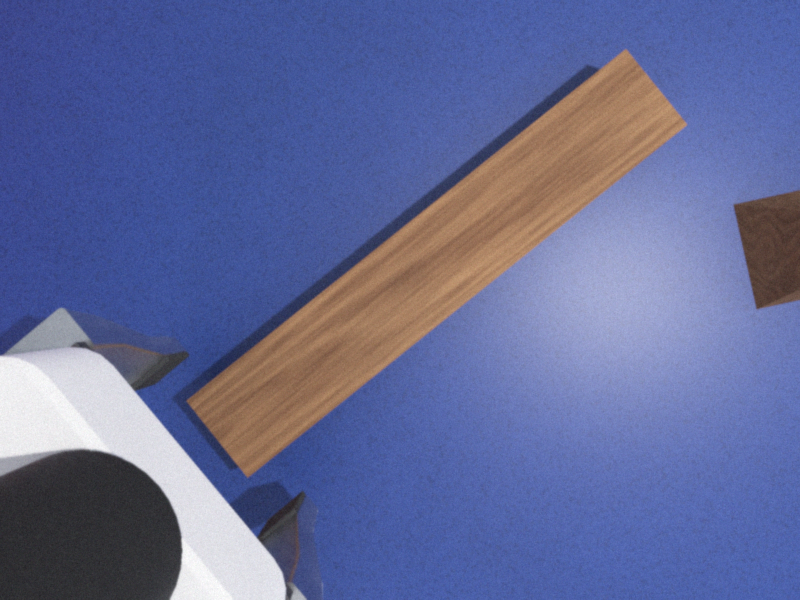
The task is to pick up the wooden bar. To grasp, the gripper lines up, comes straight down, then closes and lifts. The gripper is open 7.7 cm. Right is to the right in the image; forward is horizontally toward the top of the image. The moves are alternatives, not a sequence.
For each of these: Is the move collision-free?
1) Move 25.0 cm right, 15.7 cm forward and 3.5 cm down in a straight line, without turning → No.
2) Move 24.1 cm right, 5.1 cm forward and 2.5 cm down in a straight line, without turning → No.
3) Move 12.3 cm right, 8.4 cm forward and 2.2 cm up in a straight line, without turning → Yes.
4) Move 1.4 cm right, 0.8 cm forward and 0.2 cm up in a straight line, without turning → Yes.
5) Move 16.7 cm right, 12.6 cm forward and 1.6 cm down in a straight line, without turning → Yes.
